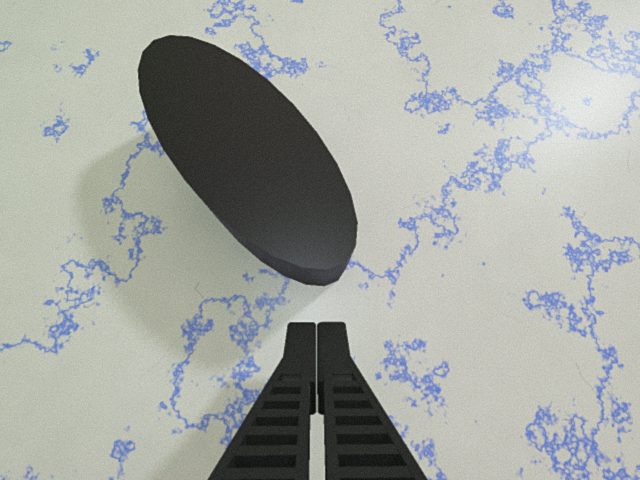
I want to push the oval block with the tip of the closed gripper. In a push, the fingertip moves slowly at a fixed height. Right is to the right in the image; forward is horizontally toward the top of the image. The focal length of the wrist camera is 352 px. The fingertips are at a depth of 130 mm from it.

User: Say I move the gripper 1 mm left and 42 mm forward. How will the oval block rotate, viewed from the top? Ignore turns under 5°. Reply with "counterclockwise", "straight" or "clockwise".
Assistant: counterclockwise

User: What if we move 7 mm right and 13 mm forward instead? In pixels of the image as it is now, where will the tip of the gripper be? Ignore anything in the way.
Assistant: (334, 301)
